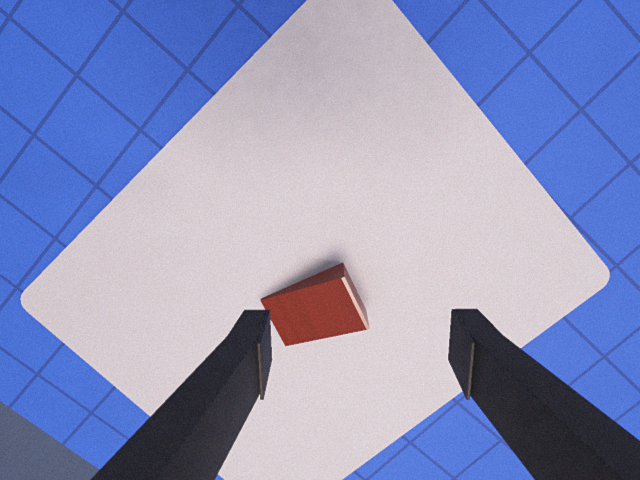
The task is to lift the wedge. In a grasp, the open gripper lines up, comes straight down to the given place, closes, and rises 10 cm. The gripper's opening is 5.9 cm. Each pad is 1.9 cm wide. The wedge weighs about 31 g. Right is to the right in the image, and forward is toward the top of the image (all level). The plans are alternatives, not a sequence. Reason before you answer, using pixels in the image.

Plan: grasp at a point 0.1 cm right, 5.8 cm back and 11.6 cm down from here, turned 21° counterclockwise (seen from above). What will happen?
Open fingertips: (300, 346) and (393, 315)
Their height above the table: 3.4 cm
Way in: clear.
Between the pads: nothing. They close 0.7 cm short of it.
Answer: The fingers miss it, and close on air.

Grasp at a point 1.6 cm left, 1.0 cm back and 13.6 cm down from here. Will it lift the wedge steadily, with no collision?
Open fingertips: (270, 245) and (366, 245)
Their height above the table: 1.4 cm
Way in: clear.
Between the pads: nothing. They close 0.6 cm to the side of it.
Answer: No.

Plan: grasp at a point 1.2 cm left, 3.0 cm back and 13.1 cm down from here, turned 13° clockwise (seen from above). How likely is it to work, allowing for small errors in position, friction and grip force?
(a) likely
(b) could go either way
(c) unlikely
Open fingertips: (278, 269) and (372, 288)
Their height above the table: 1.9 cm
Way in: clear.
The fingers overlap it by 0.8 cm from their tips.
They meet a corner or a slope.
That's too steep for friction to hold.
Answer: c

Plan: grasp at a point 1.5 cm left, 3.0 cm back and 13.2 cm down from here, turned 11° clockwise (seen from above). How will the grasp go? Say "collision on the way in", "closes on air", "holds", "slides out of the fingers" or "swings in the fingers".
Open fingertips: (272, 270) and (366, 286)
Their height above the table: 1.8 cm
Way in: clear.
The fingers overlap it by 0.9 cm from their tips.
They meet a corner or a slope.
That's too steep for friction to hold.
Answer: slides out of the fingers
